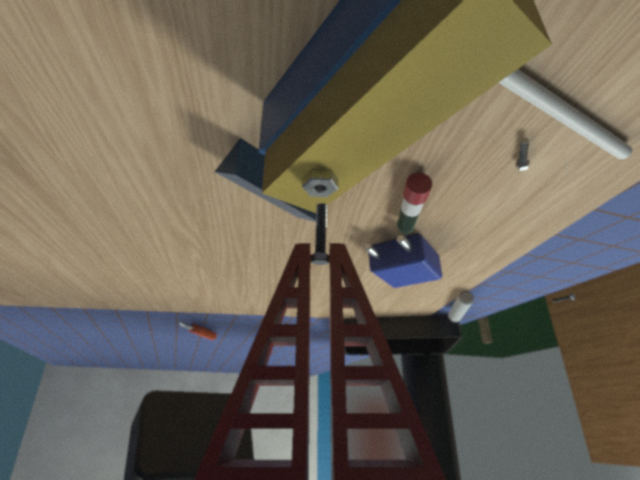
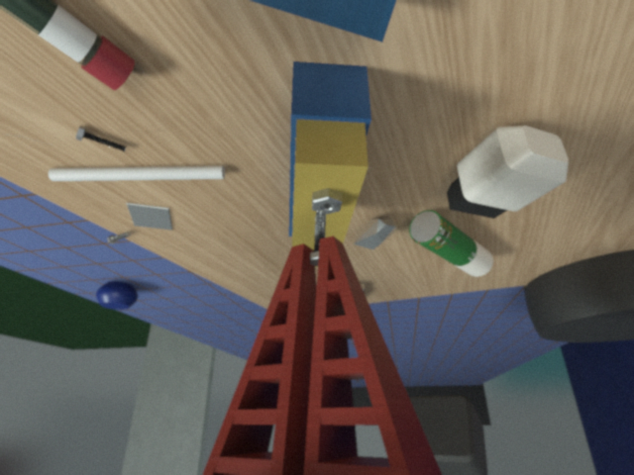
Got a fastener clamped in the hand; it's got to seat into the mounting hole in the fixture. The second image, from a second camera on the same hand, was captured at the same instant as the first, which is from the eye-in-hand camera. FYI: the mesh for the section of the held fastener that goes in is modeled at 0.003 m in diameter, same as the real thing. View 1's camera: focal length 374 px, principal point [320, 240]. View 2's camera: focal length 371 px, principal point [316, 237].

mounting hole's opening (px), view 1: [320, 188]
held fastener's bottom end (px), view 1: [321, 204]
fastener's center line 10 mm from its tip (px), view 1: [320, 239]
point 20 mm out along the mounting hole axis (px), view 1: [320, 257]
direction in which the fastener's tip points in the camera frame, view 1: [0.03, -0.94, 0.33]
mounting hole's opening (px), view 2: [326, 207]
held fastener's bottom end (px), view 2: [320, 213]
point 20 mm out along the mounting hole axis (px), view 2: [327, 270]
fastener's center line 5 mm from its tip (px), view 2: [320, 227]
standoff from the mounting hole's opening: 3.4 mm
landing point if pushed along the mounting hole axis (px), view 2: [320, 203]
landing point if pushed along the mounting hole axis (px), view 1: [321, 194]

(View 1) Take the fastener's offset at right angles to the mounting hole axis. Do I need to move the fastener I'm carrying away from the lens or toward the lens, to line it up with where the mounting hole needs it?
I need to move it toward the lens.

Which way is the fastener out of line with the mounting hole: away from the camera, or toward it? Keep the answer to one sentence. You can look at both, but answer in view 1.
It is out of line away from the camera.

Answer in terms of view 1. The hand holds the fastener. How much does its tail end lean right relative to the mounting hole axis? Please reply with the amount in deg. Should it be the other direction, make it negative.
-2

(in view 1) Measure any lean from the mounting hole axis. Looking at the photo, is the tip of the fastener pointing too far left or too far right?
It's pointing too far right.

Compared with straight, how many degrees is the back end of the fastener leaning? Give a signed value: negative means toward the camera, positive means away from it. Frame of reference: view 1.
+7°

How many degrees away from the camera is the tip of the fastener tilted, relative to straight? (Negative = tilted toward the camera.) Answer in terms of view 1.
-7°

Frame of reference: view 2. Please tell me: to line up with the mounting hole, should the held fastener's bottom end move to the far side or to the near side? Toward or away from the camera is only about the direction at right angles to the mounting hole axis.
far side

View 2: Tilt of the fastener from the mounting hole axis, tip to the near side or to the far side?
far side

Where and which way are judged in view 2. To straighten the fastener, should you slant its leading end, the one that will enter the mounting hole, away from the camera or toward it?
toward
